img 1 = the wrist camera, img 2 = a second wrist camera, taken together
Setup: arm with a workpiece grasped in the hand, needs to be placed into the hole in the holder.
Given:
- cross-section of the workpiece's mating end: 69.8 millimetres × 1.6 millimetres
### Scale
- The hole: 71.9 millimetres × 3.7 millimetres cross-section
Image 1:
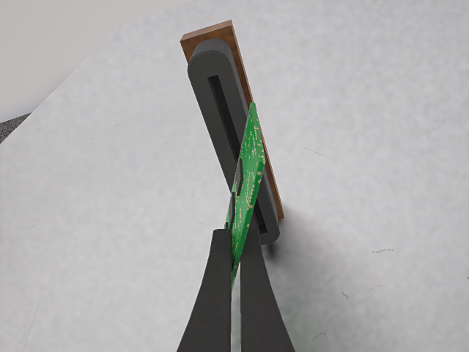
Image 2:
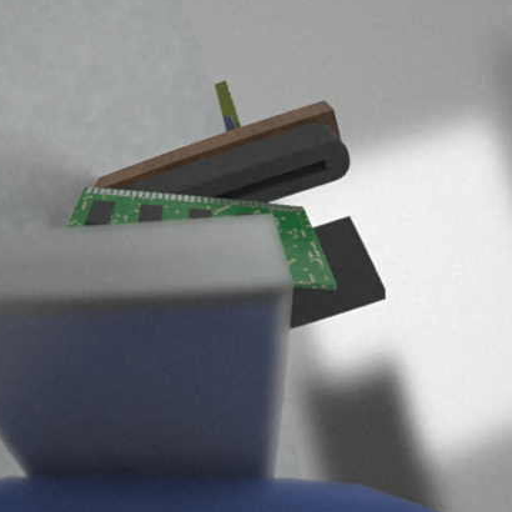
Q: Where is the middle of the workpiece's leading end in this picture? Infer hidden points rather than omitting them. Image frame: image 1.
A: (234, 187)
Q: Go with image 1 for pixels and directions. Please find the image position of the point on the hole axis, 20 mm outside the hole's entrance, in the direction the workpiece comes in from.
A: (242, 195)
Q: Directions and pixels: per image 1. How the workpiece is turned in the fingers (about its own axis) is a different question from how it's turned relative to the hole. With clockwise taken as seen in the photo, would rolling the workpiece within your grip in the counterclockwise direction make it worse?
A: No
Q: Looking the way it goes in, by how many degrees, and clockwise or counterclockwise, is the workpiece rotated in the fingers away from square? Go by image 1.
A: It's rotated 10° clockwise away from square.
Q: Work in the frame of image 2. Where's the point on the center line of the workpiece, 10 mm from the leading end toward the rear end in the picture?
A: (195, 214)
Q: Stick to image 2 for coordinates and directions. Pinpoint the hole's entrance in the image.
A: (220, 199)
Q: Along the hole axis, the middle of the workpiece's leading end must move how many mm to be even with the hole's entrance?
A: 3 mm
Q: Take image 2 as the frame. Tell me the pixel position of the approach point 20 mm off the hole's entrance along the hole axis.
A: (223, 231)
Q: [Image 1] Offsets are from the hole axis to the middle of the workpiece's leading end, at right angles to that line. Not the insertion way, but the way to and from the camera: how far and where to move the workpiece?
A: 8 mm closer to the camera
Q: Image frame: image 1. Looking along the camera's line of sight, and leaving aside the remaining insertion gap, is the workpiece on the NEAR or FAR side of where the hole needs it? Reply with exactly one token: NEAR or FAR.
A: FAR
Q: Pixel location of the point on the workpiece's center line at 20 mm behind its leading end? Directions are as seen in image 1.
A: (235, 219)
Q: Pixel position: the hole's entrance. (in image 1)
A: (241, 165)
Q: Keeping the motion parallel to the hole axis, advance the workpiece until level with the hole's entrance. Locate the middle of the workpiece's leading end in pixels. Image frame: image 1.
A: (234, 182)
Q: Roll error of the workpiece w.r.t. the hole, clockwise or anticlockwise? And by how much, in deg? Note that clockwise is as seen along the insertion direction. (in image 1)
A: 26° clockwise
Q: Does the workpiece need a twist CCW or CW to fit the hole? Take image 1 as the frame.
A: It needs a 26° twist CCW.
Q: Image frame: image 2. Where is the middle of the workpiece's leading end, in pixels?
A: (195, 198)
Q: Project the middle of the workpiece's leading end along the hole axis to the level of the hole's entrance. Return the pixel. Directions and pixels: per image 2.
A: (195, 193)
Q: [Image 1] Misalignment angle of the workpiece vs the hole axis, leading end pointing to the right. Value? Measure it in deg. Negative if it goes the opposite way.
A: -1
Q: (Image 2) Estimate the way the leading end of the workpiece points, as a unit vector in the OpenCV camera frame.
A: [-0.01, -0.52, 0.85]
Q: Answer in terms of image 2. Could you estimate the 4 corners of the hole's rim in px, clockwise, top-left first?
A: (116, 228), (325, 159), (327, 170), (121, 236)
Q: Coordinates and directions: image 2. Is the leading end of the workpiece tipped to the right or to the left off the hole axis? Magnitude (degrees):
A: 1° left
